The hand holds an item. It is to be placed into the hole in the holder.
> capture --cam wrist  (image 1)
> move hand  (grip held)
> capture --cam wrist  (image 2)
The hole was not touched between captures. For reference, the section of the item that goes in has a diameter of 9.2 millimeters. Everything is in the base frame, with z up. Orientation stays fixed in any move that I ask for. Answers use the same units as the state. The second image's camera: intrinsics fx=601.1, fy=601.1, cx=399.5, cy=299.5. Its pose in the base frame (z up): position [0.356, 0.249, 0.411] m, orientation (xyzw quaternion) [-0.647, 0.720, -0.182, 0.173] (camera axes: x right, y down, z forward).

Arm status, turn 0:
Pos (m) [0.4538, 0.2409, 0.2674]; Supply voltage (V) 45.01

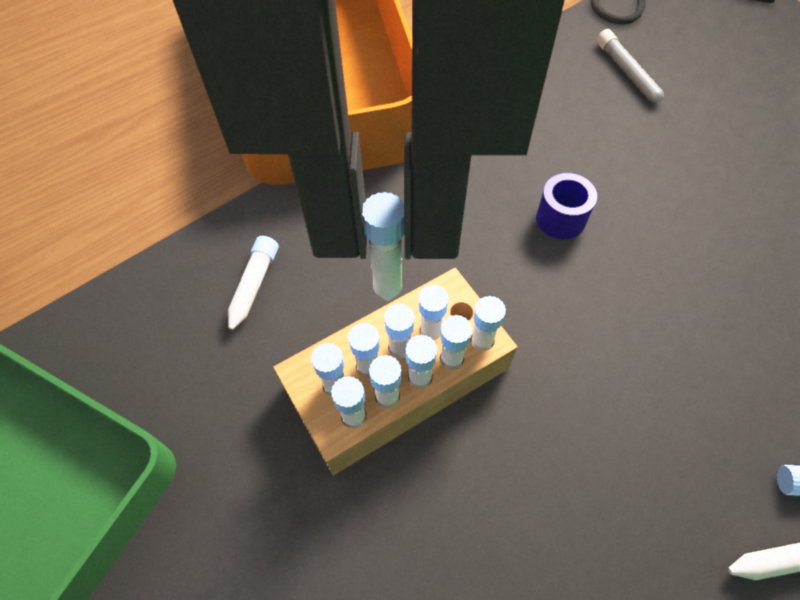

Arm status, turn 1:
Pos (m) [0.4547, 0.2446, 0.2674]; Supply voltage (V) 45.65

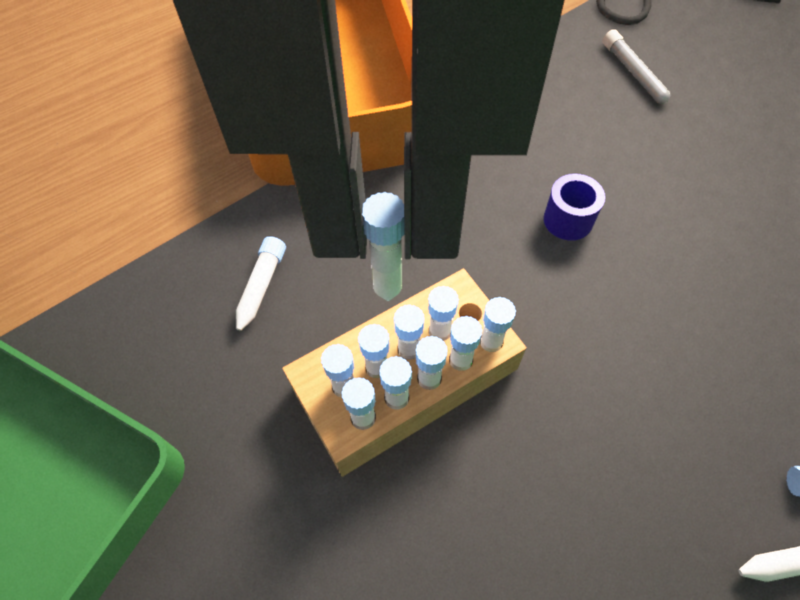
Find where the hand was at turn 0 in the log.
[0.4538, 0.2409, 0.2674]
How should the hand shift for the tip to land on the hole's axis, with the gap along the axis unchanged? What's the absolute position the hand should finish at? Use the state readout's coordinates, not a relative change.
[0.4741, 0.2087, 0.2674]
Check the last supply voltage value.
45.65 V
